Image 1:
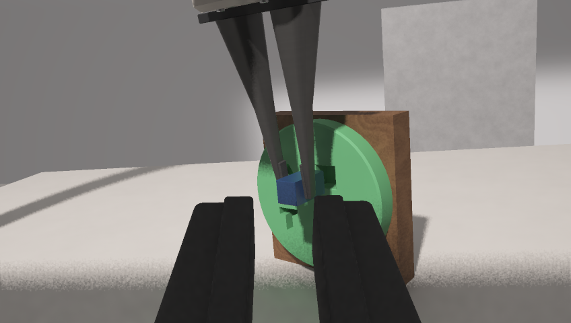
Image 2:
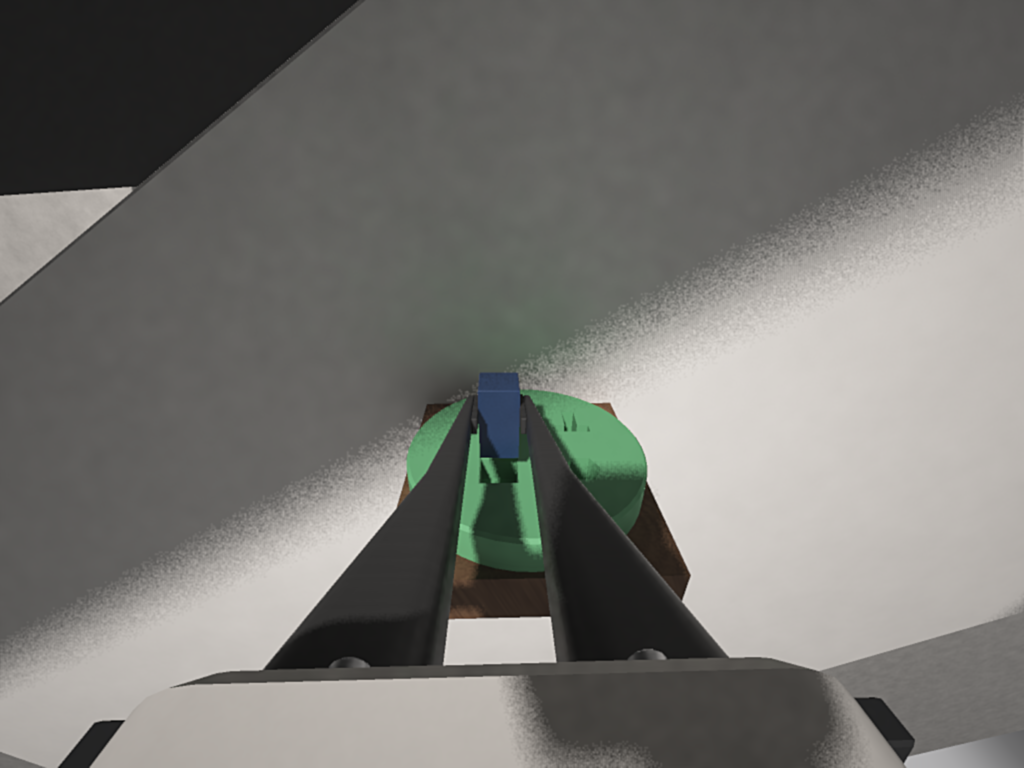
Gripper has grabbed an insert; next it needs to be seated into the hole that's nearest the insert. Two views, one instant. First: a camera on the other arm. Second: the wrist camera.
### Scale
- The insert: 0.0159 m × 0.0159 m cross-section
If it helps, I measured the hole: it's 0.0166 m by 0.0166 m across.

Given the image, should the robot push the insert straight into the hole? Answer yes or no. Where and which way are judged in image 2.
Yes. It's lined up and straight, so push it straight in.
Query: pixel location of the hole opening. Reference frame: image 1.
(325, 177)
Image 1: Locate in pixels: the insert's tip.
(315, 180)
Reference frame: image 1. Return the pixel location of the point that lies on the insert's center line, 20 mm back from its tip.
(297, 188)
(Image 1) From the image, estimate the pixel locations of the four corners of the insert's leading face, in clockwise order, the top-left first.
(305, 169), (323, 171), (324, 192), (307, 190)
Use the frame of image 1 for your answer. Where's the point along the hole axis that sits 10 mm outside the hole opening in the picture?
(317, 180)
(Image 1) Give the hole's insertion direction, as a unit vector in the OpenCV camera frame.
[0.63, -0.21, 0.75]
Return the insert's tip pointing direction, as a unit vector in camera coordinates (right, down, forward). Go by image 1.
[0.63, -0.22, 0.74]
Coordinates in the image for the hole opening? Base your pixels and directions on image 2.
(498, 469)
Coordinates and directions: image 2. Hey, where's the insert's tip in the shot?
(499, 446)
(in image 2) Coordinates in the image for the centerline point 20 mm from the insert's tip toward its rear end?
(498, 406)
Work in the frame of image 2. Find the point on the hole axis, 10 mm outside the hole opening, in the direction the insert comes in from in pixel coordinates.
(498, 451)
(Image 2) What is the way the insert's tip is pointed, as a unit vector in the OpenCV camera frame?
[-0.01, 0.88, 0.47]
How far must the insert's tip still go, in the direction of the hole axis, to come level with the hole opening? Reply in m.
0.0126 m
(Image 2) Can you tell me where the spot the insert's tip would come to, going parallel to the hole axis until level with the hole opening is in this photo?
(499, 469)
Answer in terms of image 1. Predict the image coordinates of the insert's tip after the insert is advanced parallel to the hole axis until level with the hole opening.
(325, 176)
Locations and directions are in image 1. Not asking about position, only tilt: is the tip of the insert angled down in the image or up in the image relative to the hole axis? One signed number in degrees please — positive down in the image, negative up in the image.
-0.5
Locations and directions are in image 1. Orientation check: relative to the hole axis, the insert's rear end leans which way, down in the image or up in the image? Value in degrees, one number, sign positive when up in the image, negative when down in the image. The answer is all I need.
-0.5
